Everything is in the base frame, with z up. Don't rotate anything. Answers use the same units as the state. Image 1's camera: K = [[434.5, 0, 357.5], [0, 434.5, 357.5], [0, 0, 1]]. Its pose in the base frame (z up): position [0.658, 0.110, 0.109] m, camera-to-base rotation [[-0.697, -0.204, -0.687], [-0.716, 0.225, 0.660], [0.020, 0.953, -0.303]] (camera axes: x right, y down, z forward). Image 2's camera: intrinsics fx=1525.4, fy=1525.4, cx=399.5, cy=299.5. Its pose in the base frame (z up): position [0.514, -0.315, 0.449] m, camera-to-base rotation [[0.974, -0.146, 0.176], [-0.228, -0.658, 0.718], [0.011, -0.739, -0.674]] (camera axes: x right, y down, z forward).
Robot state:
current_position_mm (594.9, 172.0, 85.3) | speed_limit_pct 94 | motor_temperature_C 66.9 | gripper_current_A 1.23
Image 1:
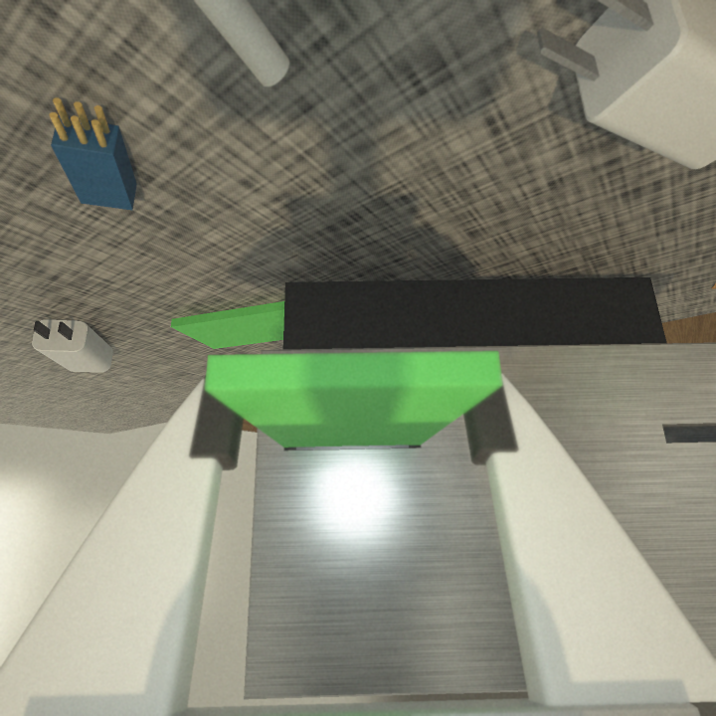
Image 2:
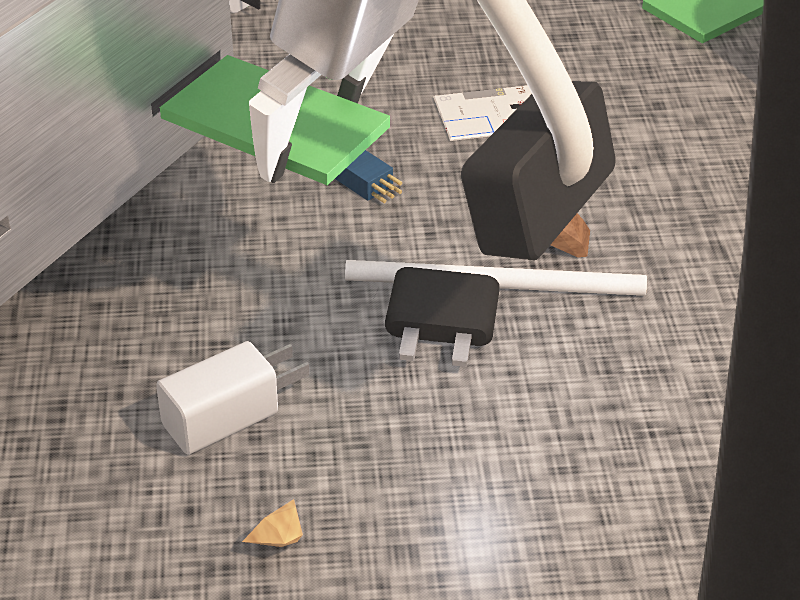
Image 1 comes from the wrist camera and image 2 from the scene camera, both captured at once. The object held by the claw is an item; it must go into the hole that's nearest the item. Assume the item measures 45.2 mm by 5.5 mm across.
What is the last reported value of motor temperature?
66.9 C
